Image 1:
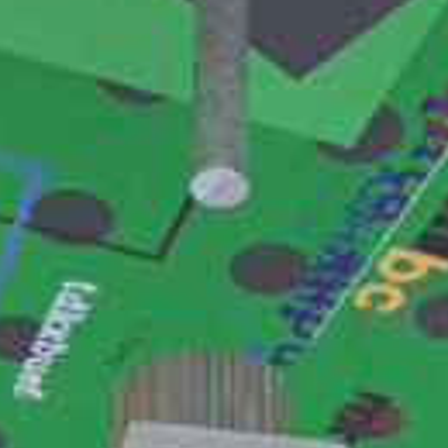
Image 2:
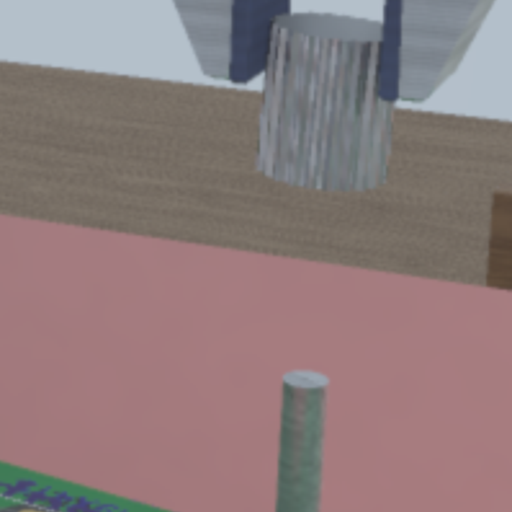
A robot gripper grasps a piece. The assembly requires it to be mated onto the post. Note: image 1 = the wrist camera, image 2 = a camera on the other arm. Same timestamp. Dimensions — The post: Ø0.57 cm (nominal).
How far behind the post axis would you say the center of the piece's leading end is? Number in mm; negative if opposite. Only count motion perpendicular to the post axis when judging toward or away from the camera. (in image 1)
-0.2
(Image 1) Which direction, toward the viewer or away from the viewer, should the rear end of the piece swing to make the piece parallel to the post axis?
away
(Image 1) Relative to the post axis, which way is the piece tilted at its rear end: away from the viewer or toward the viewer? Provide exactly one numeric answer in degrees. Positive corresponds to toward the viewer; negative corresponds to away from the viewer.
3
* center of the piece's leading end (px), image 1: [200, 402]
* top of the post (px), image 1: [219, 187]
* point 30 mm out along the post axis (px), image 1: [216, 438]
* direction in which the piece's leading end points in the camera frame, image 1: [0.00, -0.79, 0.61]
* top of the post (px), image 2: [305, 379]
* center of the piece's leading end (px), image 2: [320, 171]
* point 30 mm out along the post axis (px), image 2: [319, 144]
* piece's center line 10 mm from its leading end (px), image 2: [329, 92]
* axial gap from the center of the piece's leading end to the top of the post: 26.3 mm
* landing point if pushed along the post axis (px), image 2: [308, 375]
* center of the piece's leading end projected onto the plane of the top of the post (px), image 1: [204, 185]
